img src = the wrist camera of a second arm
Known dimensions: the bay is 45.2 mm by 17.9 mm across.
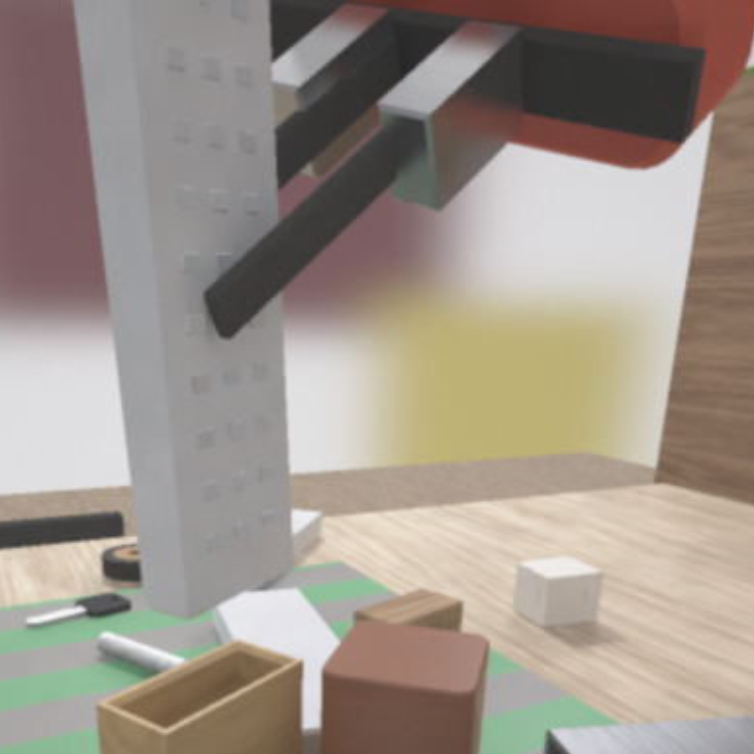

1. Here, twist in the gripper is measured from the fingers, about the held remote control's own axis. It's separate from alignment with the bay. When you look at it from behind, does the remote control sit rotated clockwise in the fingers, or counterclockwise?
counterclockwise
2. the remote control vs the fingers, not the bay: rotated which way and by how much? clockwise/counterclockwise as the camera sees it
counterclockwise, 5°
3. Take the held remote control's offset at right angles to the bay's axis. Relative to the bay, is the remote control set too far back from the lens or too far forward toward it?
Too far back from the lens, 2.2 mm.
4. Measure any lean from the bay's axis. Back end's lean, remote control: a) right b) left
b
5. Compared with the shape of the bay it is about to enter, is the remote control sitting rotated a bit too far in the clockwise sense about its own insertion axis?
No
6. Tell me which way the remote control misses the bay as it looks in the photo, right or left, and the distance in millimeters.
Right, 5.3 millimeters
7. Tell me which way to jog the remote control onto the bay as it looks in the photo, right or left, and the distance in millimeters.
Left, 5.3 millimeters
